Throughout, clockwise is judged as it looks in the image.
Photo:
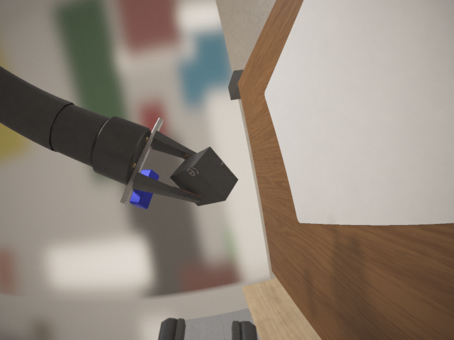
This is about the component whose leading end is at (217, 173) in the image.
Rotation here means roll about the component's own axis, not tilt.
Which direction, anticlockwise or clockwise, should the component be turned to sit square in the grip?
anticlockwise
